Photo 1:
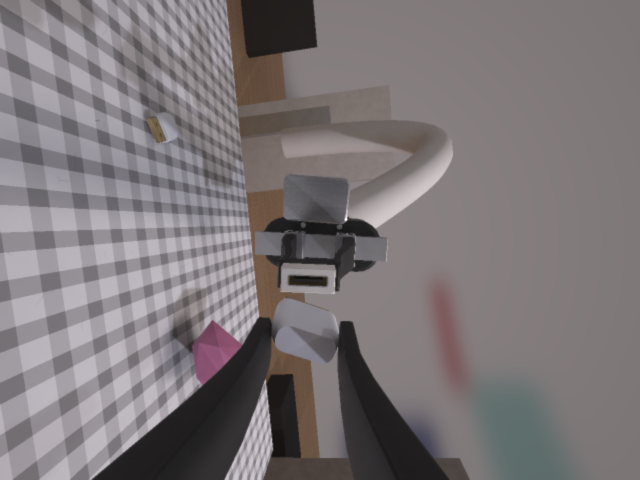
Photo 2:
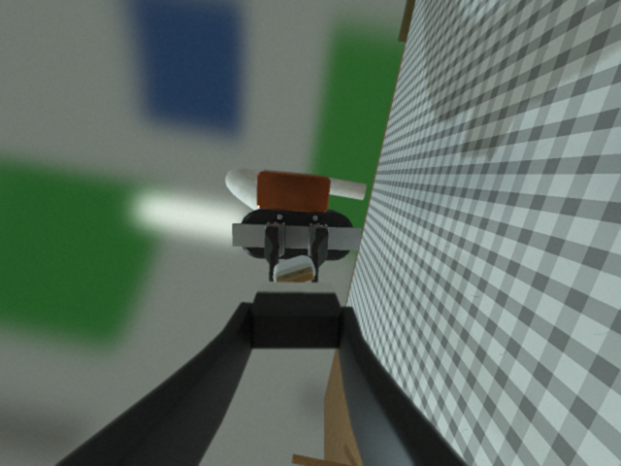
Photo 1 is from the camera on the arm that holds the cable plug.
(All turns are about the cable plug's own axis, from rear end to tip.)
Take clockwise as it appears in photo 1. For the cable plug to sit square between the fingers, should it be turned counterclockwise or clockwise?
counterclockwise
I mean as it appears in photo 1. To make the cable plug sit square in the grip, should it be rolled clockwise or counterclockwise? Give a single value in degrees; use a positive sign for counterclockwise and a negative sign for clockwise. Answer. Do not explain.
18
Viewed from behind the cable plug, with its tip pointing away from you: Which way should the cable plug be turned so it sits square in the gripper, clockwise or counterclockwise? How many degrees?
18° counterclockwise
